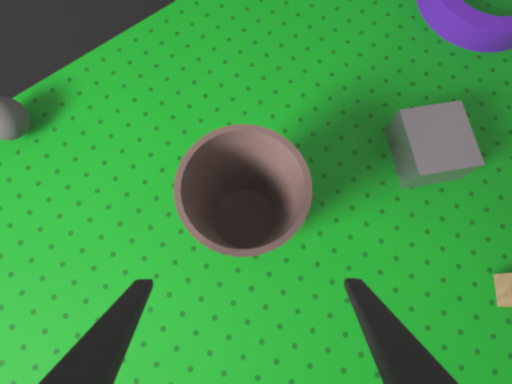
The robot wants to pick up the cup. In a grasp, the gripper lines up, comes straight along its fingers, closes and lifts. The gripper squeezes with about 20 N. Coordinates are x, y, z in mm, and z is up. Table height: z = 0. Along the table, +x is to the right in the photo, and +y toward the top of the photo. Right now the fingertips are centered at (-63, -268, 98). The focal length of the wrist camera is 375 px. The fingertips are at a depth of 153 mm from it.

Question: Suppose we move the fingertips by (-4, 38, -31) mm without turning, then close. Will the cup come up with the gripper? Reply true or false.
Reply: true

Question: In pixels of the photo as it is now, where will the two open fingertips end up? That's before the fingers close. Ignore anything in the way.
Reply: (166, 209) and (317, 209)

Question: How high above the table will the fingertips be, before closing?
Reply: 67 mm

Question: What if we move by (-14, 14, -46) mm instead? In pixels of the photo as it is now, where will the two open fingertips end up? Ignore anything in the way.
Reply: (151, 260) and (296, 260)

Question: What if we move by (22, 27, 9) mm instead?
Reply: (207, 212) and (398, 212)

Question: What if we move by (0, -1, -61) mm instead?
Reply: (179, 288) and (317, 288)

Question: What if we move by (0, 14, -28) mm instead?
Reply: (169, 256) and (328, 256)

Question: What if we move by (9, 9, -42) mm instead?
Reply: (191, 269) and (340, 269)

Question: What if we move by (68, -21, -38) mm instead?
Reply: (307, 330) and (464, 329)

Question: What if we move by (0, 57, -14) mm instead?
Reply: (169, 164) and (329, 164)

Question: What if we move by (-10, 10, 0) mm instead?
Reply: (131, 257) and (318, 257)
